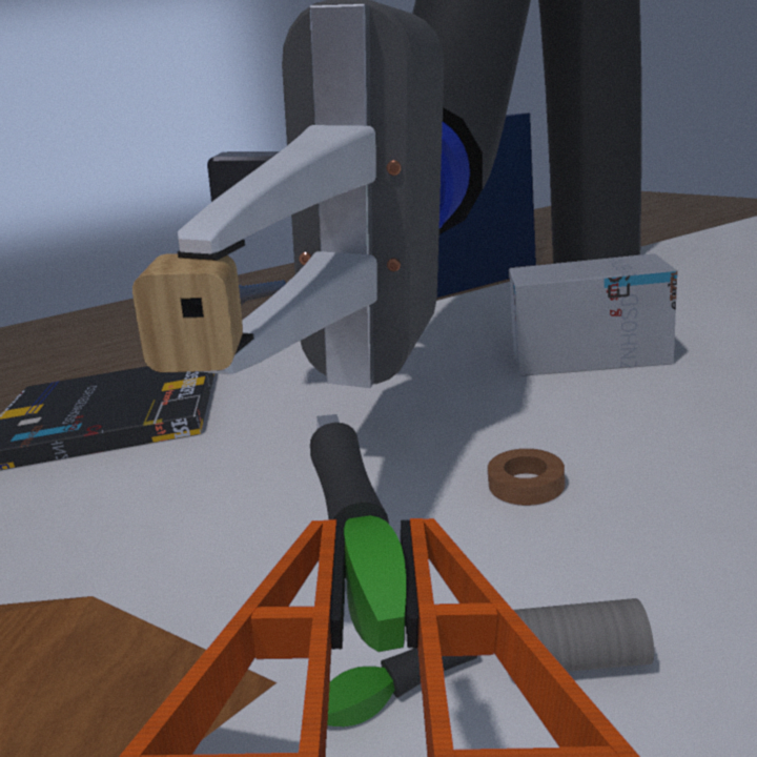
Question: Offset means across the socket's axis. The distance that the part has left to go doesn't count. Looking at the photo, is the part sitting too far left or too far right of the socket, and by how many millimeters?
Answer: Too far right, 30.8 mm
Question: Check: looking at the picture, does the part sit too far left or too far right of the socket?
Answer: Too far right
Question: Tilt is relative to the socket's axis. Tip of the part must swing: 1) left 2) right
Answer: 2
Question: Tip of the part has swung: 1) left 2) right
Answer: 1
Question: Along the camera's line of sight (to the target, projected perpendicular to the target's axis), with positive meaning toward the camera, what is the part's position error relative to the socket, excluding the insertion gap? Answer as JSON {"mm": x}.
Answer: {"mm": -6.1}
